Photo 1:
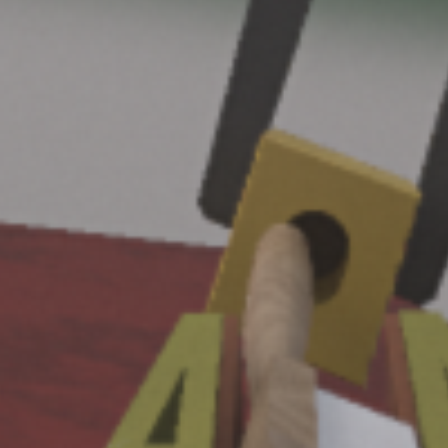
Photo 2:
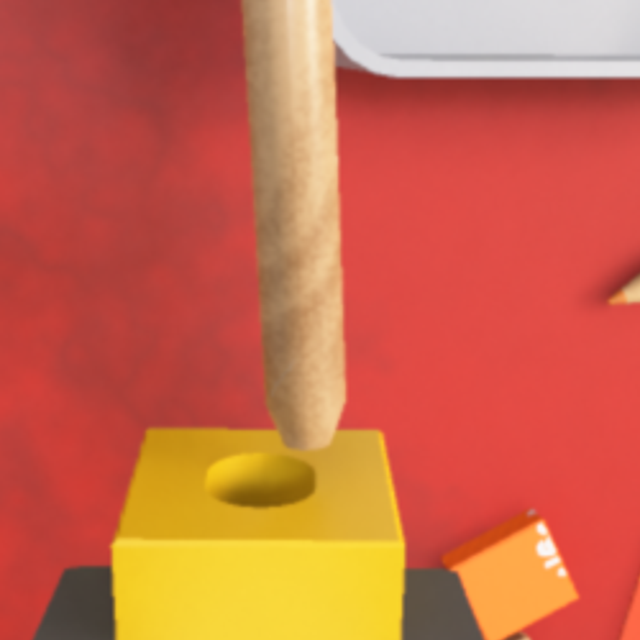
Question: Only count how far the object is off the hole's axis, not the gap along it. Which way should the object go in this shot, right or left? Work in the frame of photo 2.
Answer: It should go left.

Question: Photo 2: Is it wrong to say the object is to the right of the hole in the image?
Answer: No

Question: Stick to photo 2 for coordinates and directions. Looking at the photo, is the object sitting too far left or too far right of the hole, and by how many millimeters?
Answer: Too far right, 4.1 mm

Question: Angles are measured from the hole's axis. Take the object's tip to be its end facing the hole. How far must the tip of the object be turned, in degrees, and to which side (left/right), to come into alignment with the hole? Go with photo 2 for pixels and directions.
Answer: 3.3 degrees, left

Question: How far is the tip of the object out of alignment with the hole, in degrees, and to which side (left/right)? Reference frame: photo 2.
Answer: 3.3 degrees, right

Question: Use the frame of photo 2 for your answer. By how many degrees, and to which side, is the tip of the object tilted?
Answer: 3.3° to the right

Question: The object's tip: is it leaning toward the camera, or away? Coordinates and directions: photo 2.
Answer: toward

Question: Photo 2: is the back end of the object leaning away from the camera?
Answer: yes

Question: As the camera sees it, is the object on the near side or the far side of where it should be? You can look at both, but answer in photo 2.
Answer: the far side

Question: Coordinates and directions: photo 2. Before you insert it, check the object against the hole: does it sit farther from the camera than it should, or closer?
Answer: Farther

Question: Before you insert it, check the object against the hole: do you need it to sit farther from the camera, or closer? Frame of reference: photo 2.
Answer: Closer
